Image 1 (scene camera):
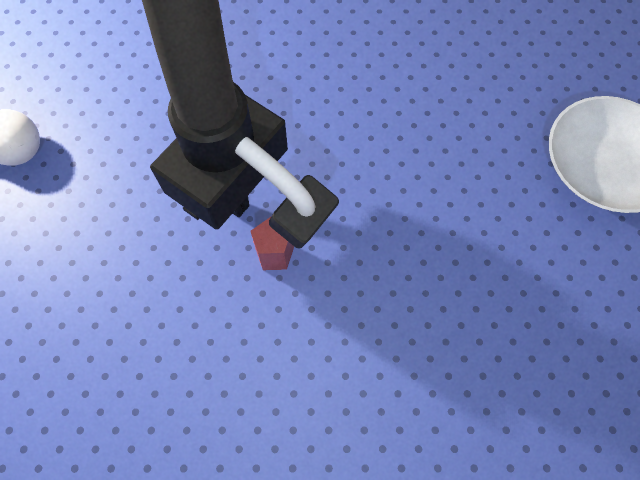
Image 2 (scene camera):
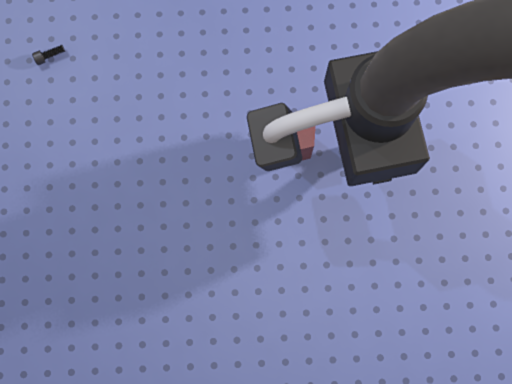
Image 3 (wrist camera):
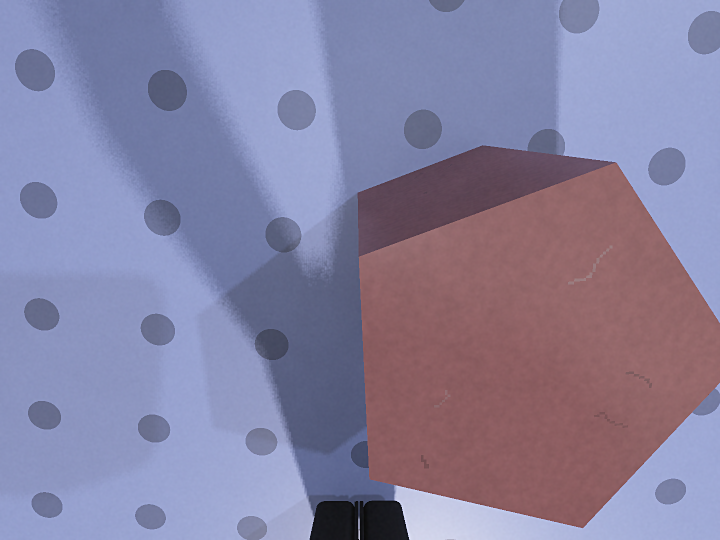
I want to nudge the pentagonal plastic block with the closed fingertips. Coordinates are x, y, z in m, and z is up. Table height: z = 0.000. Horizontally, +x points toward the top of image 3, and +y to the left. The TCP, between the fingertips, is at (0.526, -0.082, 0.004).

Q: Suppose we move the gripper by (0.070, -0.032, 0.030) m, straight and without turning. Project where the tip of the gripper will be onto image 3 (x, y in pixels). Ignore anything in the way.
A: (698, 174)

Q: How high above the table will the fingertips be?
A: 0.035 m

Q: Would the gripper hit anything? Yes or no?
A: Yes
